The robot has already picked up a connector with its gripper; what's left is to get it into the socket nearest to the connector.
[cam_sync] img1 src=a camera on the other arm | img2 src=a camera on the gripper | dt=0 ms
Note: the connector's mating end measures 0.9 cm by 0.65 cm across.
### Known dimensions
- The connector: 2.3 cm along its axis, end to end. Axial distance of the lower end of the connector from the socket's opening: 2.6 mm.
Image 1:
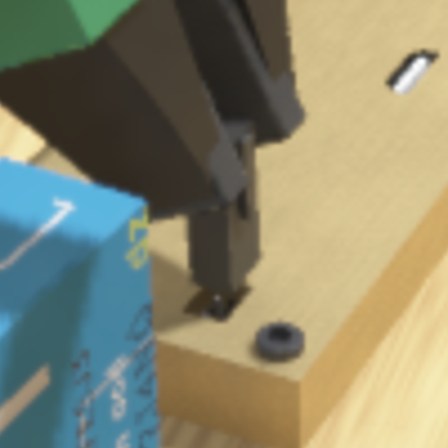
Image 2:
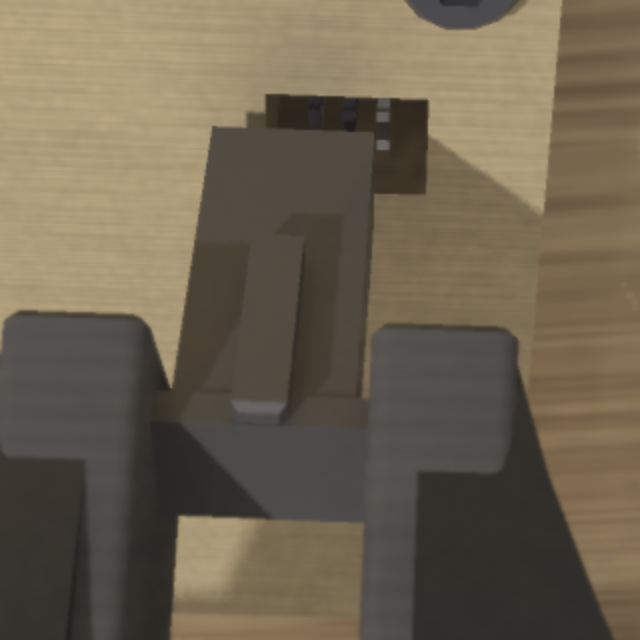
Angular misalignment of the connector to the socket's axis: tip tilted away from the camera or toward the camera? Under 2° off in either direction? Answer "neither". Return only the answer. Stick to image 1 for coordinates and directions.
neither
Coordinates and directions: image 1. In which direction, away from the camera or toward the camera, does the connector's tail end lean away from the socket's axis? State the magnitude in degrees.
away, 1°
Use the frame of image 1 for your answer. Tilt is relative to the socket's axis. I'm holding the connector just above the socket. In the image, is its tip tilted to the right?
Yes
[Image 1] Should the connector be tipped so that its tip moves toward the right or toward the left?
Its tip should move toward the left.
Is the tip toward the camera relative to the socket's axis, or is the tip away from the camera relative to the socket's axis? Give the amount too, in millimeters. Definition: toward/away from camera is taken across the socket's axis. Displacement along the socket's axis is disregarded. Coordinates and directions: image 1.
away, 2.5 mm
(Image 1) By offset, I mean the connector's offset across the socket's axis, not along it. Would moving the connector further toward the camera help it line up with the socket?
Yes
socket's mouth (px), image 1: (217, 299)
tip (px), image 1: (226, 273)
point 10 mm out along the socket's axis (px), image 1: (215, 240)
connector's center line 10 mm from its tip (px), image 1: (222, 213)
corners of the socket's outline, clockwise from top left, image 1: (211, 275), (254, 287), (224, 323), (180, 311)
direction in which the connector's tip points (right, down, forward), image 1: [0.07, 0.80, 0.60]
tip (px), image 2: (295, 171)
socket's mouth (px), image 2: (347, 145)
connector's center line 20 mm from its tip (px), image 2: (267, 429)
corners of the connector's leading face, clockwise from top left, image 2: (212, 122), (374, 129), (374, 218), (219, 212)
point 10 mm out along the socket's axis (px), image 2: (338, 257)
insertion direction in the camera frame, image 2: [0.02, -0.74, 0.67]
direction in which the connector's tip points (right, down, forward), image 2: [0.02, -0.77, 0.64]
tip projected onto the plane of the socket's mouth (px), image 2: (298, 144)
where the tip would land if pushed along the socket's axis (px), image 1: (226, 288)
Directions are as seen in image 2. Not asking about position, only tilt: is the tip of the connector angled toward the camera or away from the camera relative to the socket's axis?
toward
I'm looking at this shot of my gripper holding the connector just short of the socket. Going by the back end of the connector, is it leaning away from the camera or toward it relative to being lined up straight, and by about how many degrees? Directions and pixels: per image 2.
Away from the camera, 2°
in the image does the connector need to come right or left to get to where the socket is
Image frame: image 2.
right
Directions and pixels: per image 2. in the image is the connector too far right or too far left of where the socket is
too far left
